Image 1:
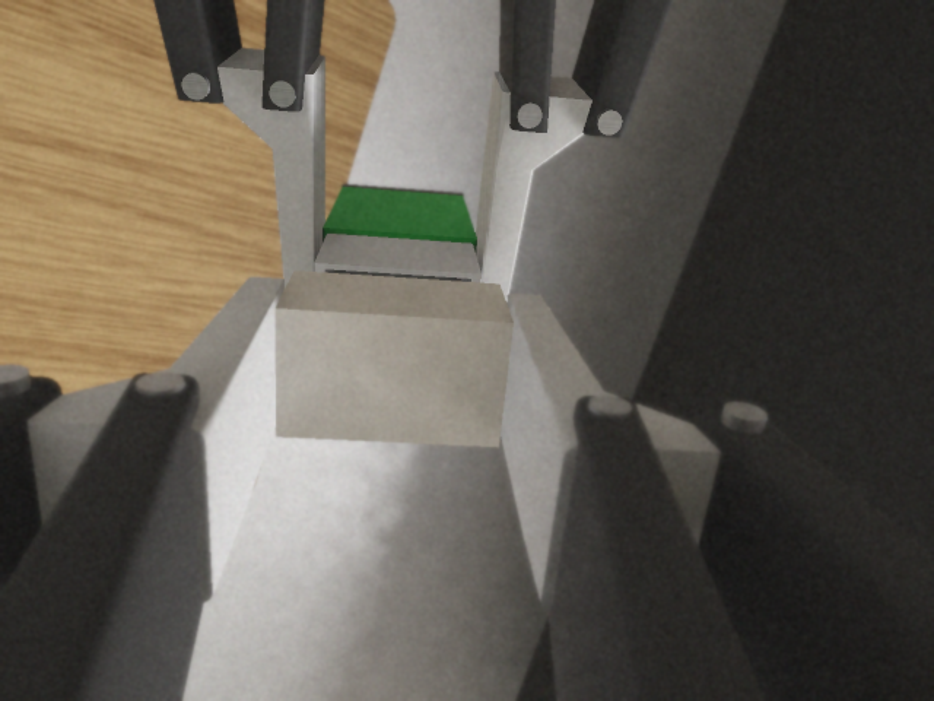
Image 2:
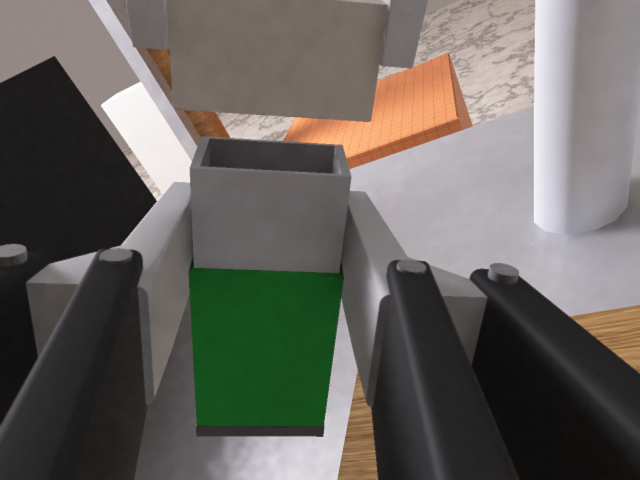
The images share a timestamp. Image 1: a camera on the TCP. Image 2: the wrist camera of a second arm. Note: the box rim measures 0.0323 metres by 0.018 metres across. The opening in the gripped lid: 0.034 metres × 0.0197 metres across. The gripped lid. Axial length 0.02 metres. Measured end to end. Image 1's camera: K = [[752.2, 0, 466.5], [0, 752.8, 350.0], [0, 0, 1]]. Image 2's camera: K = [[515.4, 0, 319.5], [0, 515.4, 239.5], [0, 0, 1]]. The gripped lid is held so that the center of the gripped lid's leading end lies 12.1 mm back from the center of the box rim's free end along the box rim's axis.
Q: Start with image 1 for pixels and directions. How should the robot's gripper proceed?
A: It's lined up and straight, so guide it straight on.
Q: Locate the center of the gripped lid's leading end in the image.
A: [395, 334]
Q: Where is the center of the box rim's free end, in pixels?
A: [396, 312]
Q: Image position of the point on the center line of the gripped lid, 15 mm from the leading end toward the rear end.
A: [393, 367]
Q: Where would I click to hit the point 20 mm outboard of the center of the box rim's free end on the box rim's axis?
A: [394, 351]
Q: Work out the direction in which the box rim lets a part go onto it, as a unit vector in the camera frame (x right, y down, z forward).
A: [-0.07, -0.38, 0.92]
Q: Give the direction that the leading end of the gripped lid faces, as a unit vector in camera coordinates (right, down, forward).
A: [-0.07, -0.38, 0.92]
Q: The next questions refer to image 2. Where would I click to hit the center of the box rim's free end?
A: [272, 155]
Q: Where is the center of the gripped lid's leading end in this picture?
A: [274, 99]
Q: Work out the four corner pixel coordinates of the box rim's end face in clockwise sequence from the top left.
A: [201, 136], [342, 144], [351, 176], [189, 167]
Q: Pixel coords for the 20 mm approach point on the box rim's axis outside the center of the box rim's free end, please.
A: [276, 59]
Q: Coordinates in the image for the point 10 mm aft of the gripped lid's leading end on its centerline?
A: [276, 47]
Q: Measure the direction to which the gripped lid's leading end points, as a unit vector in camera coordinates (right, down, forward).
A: [-0.09, 0.85, 0.51]
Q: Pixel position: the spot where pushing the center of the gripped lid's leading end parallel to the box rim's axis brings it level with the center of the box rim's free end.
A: [272, 155]
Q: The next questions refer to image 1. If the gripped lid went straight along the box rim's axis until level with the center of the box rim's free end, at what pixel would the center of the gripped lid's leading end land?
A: [396, 312]
